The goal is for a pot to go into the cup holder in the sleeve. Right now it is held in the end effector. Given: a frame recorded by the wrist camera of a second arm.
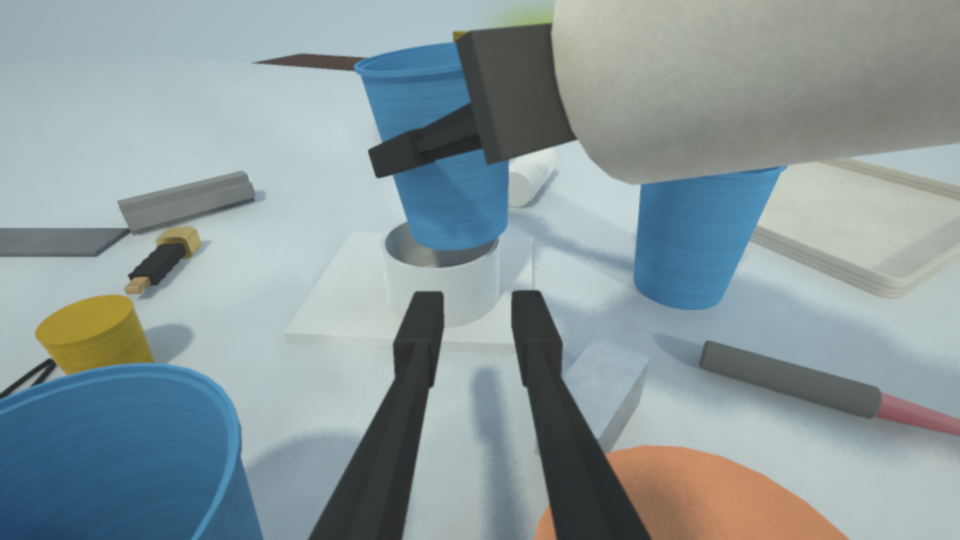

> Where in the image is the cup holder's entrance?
[440, 238]
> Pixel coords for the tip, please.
[459, 225]
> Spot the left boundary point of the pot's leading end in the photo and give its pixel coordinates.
[411, 231]
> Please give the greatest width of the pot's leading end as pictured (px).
97 px
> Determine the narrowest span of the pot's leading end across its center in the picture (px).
44 px
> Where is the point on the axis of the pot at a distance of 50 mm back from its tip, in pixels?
[445, 128]
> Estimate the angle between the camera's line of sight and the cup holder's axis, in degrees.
62°
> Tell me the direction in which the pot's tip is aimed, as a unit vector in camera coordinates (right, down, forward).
[0.11, 0.84, 0.54]
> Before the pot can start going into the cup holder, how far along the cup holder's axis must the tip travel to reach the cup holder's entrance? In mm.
6.5 mm
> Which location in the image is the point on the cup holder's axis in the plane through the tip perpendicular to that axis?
[439, 227]
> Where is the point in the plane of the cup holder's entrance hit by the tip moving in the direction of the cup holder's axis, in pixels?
[460, 236]
